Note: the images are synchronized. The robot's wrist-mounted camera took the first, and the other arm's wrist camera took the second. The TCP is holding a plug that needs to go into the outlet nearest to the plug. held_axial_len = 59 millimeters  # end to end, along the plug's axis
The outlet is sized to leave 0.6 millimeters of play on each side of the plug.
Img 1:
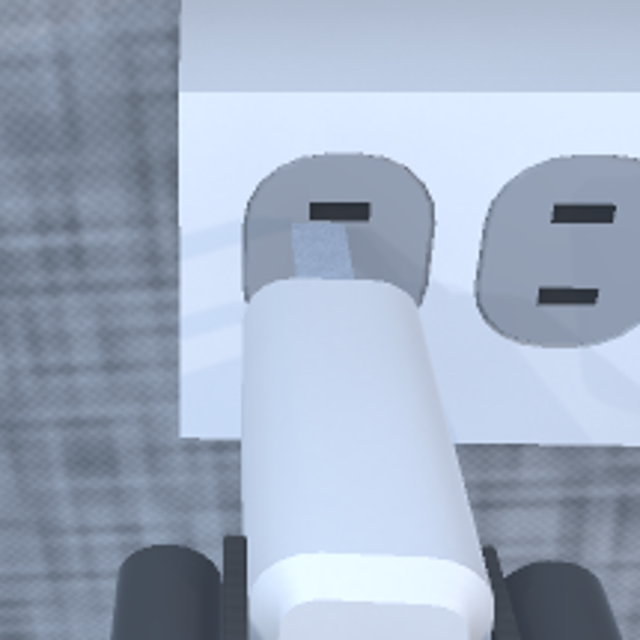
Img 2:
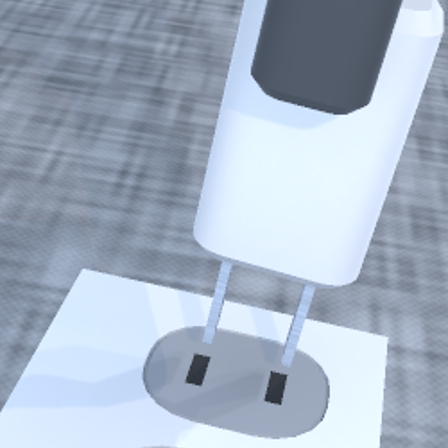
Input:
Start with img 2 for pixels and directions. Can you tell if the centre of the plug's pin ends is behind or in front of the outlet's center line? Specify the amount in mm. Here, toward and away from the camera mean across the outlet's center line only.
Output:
3.2 mm behind
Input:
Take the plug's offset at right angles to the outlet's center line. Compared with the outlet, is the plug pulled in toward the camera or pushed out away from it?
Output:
Pushed out
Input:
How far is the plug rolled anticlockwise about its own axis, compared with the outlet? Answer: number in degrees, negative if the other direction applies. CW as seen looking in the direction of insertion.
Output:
0
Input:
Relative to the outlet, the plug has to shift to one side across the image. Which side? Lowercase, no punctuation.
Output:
left
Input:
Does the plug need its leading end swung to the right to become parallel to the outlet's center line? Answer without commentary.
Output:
yes
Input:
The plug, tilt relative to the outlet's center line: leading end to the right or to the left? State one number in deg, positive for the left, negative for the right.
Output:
4
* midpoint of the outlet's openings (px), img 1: (336, 253)
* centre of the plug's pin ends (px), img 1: (314, 271)
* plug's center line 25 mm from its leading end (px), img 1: (331, 404)
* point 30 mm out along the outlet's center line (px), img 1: (368, 424)
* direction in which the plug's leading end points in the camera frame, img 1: [0.08, -0.41, 0.91]
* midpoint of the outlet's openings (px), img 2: (236, 378)
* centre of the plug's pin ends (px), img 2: (248, 344)
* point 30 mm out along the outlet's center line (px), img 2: (267, 218)
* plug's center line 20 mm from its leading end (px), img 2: (278, 239)
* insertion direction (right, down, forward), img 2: [-0.11, 0.82, 0.57]
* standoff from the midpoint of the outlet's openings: 4.7 mm
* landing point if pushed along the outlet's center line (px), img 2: (244, 367)
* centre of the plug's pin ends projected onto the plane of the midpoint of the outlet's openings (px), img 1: (311, 249)
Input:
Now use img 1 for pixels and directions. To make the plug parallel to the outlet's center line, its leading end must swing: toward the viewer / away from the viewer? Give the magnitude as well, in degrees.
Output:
4° toward
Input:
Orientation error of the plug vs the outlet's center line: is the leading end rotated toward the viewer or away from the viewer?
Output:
away
